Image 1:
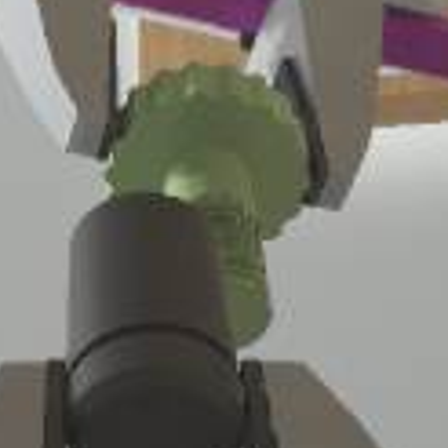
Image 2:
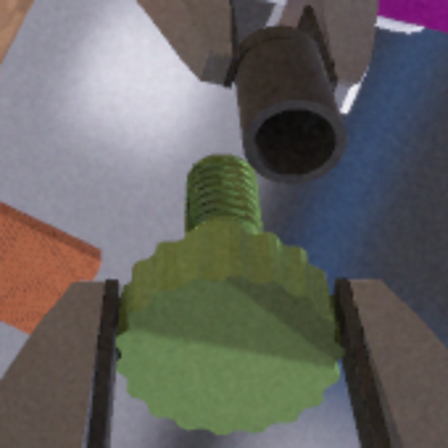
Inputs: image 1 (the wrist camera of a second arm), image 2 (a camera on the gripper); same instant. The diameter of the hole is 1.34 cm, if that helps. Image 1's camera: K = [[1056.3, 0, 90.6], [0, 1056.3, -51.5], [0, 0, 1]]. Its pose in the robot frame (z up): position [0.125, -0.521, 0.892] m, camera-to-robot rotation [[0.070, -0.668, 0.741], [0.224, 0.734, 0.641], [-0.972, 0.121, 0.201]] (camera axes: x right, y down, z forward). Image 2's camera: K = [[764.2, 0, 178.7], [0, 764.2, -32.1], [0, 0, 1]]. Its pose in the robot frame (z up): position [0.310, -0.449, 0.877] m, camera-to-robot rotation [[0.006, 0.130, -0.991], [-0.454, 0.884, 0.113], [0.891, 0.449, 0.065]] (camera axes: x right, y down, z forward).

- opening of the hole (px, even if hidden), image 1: (144, 251)
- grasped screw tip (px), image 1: (223, 317)
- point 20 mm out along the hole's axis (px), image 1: (137, 145)
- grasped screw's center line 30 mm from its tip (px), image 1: (204, 161)
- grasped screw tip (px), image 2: (221, 180)
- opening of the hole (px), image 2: (294, 143)
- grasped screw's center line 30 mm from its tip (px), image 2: (227, 334)
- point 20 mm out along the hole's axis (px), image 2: (314, 233)
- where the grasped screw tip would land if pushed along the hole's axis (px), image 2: (221, 179)
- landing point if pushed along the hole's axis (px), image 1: (223, 319)

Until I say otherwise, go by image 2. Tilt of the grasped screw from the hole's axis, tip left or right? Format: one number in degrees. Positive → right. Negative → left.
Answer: +1

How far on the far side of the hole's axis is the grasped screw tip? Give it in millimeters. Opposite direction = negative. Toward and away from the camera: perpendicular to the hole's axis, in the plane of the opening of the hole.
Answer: +5.4

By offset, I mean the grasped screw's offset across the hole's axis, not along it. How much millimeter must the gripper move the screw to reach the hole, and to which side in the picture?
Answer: 12.8 mm to the right

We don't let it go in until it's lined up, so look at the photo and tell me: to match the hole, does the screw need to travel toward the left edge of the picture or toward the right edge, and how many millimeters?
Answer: Toward the right edge, 12.8 mm

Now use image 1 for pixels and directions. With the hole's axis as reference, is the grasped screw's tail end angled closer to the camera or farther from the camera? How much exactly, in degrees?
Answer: farther, 1°
